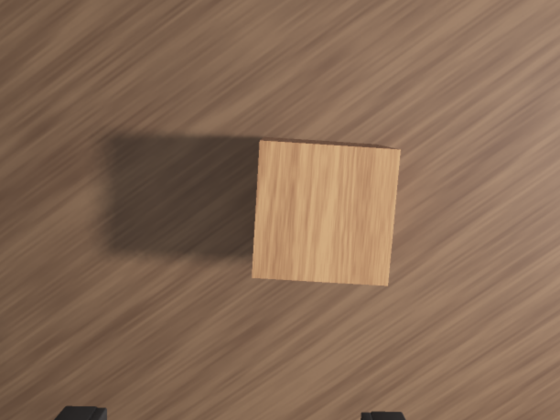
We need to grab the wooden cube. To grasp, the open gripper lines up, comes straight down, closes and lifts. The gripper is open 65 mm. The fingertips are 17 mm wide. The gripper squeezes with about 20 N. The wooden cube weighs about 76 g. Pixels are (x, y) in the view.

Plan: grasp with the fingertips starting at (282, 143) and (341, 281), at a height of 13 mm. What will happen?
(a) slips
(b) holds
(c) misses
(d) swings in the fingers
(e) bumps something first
e
